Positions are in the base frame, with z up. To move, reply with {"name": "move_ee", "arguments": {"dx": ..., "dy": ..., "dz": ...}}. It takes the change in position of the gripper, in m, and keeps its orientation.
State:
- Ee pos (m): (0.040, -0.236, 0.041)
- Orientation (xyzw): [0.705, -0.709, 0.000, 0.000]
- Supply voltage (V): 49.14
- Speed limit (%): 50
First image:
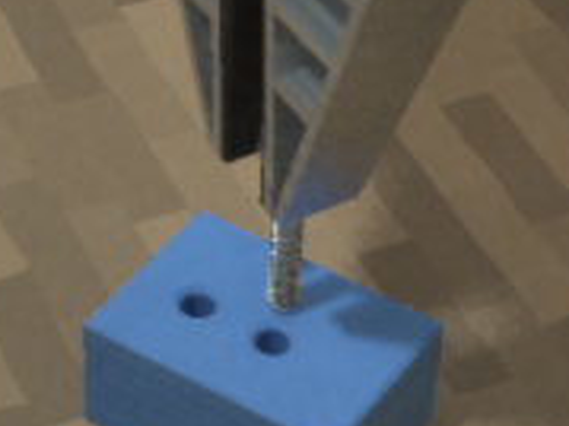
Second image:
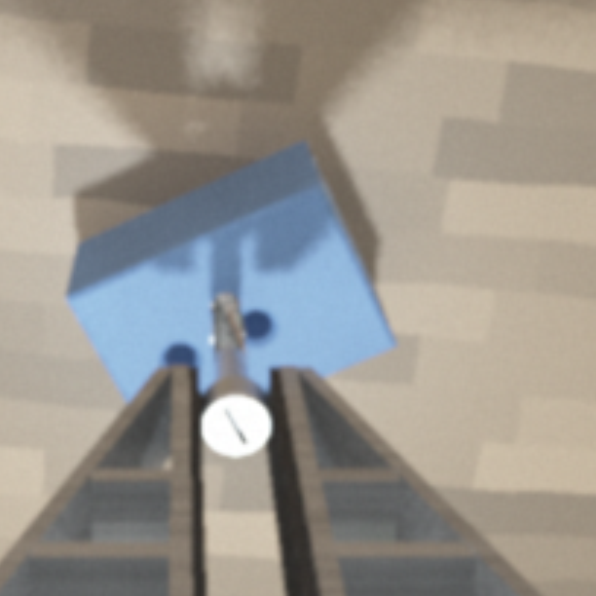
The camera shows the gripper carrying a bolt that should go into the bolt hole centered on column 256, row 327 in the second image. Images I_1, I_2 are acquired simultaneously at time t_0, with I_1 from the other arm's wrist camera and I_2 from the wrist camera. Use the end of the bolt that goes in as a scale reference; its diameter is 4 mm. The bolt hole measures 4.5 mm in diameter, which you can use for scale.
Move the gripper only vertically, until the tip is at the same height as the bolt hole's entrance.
{"name": "move_ee", "arguments": {"dx": 0.000, "dy": 0.000, "dz": -0.001}}

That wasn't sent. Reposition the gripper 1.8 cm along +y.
{"name": "move_ee", "arguments": {"dx": 0.000, "dy": 0.018, "dz": 0.000}}
